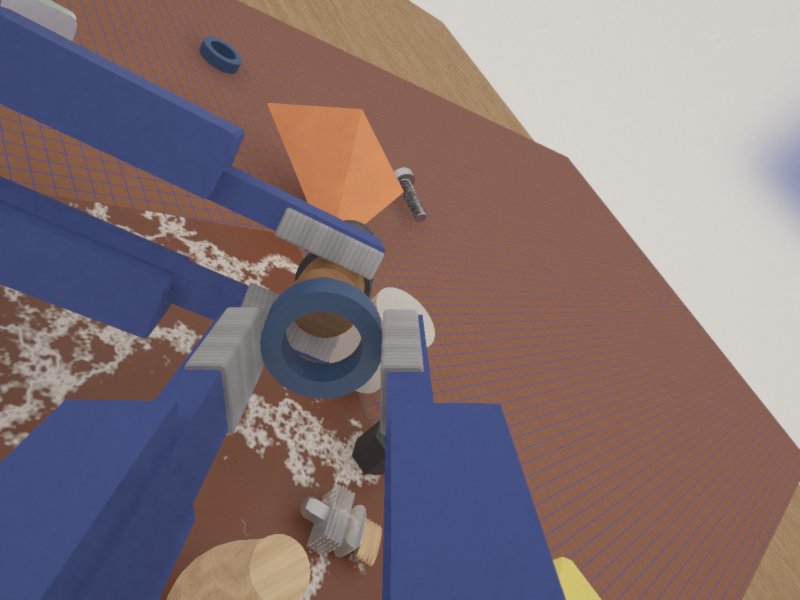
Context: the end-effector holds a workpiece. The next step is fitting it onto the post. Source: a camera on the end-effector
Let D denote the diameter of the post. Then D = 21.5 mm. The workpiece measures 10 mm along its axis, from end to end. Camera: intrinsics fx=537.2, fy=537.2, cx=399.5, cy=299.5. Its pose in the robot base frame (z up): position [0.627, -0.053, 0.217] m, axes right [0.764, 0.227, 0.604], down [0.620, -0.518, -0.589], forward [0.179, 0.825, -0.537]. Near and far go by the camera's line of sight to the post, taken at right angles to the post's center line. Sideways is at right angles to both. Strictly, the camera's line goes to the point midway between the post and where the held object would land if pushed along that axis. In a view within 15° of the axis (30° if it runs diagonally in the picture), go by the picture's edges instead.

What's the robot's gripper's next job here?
Swing the workpiece's rear end 7° to the left and 7° toward the viewer, pivoting on its leading end. Move the workpiece 3.0 mm to the left and 5.8 mm toward the viewer. Then guide it straight on.
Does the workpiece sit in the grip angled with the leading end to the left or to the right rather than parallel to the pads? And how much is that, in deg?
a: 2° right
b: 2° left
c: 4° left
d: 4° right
c
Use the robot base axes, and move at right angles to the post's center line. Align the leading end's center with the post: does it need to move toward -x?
yes
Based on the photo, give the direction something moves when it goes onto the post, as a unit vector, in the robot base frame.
[0.00, 0.93, -0.37]
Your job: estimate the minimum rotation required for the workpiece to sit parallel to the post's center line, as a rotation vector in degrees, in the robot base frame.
[-5, -3, -8]
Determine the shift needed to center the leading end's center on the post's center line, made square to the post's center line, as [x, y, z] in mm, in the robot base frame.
[-4.5, 1.8, 4.4]
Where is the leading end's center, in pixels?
(324, 330)
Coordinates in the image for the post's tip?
(323, 305)
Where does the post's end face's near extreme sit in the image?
(334, 279)
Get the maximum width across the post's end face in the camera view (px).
60 px
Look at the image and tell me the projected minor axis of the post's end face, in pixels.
56 px
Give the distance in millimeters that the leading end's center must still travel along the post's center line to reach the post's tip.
3.9 mm
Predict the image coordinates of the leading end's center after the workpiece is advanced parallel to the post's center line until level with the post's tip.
(325, 326)
